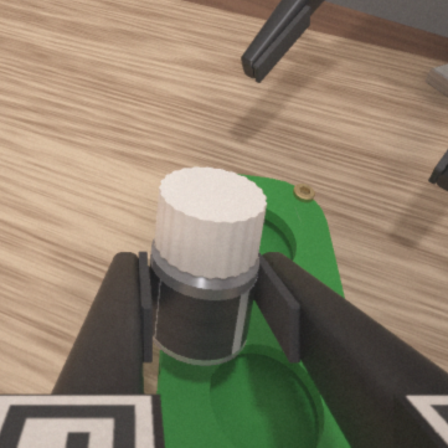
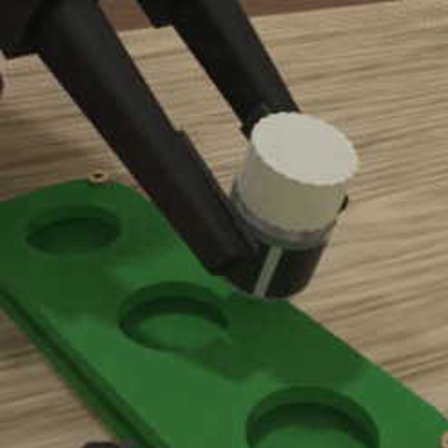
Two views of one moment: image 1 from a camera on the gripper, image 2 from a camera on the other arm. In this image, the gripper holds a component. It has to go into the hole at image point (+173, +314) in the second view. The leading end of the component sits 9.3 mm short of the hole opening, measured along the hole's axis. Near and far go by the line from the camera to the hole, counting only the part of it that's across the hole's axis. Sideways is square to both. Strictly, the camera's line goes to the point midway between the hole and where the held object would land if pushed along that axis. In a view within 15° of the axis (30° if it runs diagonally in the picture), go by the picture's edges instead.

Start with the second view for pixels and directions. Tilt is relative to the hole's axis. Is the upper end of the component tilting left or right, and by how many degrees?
Right, 12.0 degrees

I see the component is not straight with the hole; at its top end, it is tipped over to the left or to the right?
It is tipped to the right.

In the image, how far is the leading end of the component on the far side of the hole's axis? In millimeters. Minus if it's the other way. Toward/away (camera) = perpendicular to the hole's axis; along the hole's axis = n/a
4.4

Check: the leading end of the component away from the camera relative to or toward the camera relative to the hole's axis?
Away

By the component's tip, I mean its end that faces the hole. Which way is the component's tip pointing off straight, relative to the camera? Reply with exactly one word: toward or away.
away

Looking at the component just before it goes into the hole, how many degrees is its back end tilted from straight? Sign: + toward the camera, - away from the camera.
+12.6°
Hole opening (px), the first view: (266, 400)
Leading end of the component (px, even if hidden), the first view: (194, 330)
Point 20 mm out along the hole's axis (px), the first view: (288, 352)
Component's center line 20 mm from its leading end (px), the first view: (204, 252)
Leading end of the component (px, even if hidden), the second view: (258, 268)
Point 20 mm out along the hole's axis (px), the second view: (173, 234)
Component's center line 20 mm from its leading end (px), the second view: (284, 200)
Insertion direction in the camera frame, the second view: [-0.03, 0.88, 0.47]
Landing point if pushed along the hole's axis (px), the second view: (256, 303)
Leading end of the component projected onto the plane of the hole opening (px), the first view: (189, 352)

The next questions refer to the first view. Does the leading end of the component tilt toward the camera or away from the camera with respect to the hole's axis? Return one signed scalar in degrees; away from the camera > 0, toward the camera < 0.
-15.8

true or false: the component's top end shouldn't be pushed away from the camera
true
